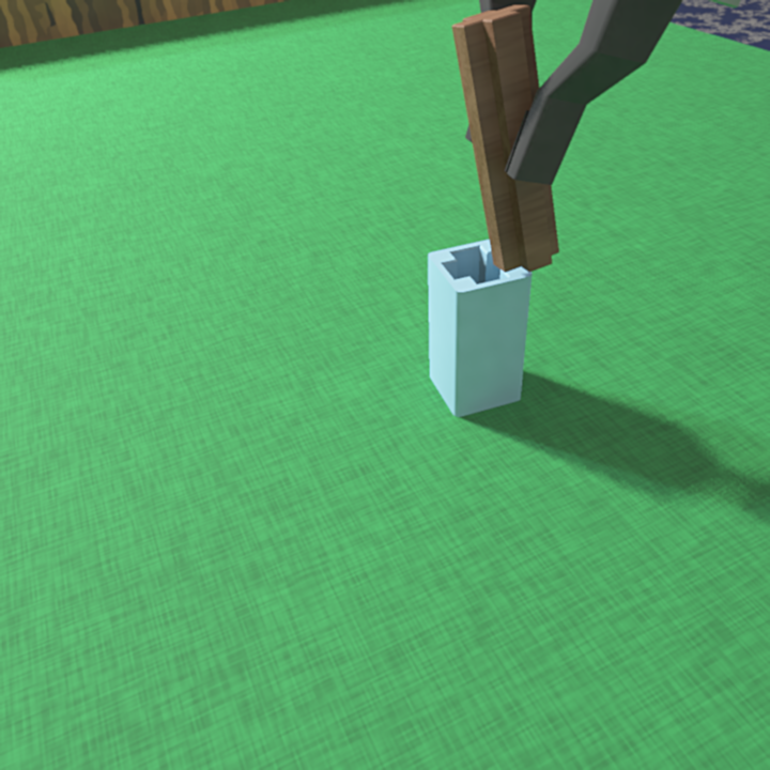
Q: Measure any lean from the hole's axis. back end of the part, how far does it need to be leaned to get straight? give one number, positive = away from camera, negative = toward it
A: -6°

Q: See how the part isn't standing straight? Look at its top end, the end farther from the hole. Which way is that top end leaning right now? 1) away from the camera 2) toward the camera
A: 1

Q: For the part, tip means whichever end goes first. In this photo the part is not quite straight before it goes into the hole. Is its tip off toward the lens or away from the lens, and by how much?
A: Toward the lens, 6°

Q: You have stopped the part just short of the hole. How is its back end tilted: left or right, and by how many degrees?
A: Left, 12°

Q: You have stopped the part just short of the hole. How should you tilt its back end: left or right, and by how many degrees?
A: Right, 12°

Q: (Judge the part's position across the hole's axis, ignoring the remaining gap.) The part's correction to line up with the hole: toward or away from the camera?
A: Away

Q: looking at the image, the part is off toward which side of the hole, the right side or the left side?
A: the right side

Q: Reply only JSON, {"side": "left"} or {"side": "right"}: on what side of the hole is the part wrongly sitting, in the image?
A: {"side": "right"}
